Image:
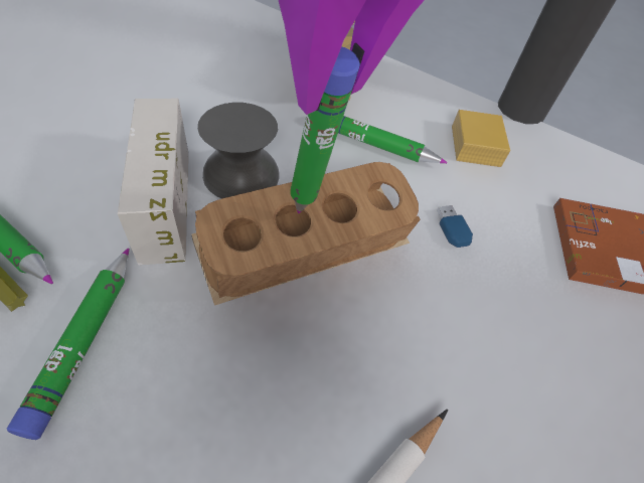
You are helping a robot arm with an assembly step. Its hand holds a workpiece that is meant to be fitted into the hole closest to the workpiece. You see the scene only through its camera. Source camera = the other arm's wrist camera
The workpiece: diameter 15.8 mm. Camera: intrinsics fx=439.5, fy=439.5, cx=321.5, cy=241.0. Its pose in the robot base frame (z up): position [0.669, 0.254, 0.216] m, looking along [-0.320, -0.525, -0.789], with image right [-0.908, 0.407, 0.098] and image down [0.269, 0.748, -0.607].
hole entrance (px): (293, 219)
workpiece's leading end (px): (298, 212)
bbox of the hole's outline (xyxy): [275, 203, 311, 235]
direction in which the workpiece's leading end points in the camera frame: [-0.18, 0.44, 0.88]
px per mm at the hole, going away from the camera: 1.4
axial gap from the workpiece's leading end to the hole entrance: 5 mm
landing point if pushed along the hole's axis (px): (297, 216)

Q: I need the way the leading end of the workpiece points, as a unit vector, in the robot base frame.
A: [0.00, -0.21, -0.98]

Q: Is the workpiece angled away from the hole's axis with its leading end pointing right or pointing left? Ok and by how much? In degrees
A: 0 degrees

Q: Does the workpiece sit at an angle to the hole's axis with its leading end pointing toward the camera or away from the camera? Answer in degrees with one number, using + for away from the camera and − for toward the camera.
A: 0

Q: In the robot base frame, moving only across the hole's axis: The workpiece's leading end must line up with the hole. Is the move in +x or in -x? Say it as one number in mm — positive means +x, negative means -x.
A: 3

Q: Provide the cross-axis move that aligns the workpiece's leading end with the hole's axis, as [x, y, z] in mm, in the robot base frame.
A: [3.0, 0.9, -0.2]

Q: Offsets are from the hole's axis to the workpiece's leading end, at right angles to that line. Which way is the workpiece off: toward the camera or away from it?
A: Away from the camera, 2 mm.

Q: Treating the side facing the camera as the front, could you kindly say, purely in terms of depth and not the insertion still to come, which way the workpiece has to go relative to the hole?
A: Toward the front
